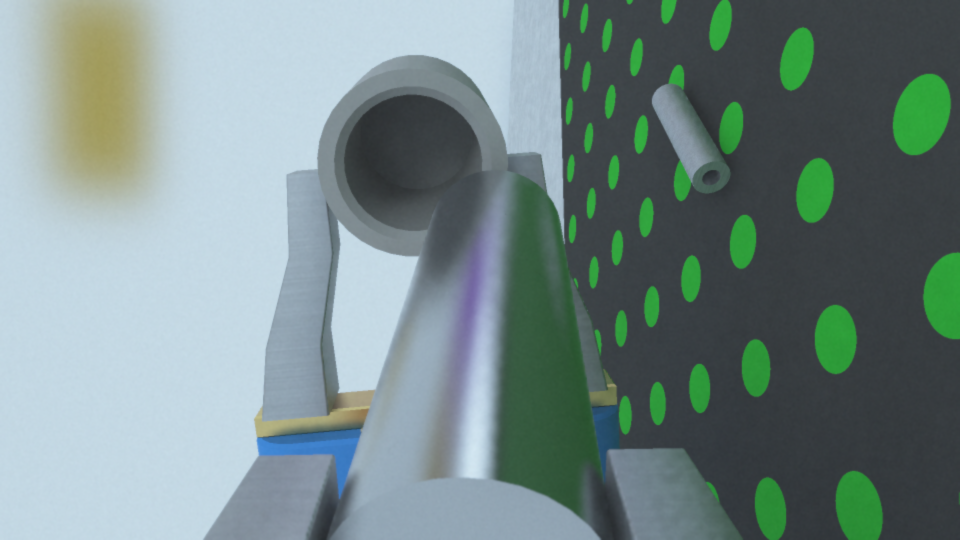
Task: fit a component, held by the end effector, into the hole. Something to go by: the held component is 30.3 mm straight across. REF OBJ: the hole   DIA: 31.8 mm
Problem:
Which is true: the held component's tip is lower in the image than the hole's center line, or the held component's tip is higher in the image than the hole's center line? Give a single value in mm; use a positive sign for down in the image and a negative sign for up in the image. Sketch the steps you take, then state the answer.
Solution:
Leading end at [495, 233], hole at [413, 166]
Gap along the axis ≈ 4.0 mm
Pushed straight in, it lands at [494, 228]
Its miss has a component of 63.4 px down in the image
Scale that way ≈ 4.2 px/mm
Offset = 63.4 / 4.2 = 15.1 mm
Answer: 15.1

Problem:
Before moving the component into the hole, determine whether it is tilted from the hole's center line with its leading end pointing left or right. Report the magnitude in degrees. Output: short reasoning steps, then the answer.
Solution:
Leading end at [495, 233]
50 mm back along its center line: [487, 334]
If it were straight, that would be at [519, 320]
The difference has a component of 31.4 px left
At about 5.92 px/mm, that's 31.4 / 5.92 = 5.3 mm
Its tail end leans asin(5.3 / 50) = 6° that way, so its leading end points right
Answer: right, 6°

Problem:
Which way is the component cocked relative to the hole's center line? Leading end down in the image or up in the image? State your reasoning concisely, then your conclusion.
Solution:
Leading end at [495, 233]
50 mm back along its center line: [487, 334]
If it were straight, that would be at [519, 320]
The difference has a component of 14.7 px down in the image
At about 5.44 px/mm, that's 14.7 / 5.44 = 2.7 mm
Its tail end leans asin(2.7 / 50) = 3° that way, so its leading end points up in the image
Answer: up

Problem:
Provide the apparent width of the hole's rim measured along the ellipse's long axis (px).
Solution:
140 px

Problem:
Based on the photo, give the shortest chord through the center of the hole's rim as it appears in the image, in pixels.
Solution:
136 px

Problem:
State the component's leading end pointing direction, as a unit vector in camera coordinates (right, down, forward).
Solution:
[0.05, -0.39, 0.92]

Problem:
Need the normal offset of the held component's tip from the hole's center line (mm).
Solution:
23.9 mm
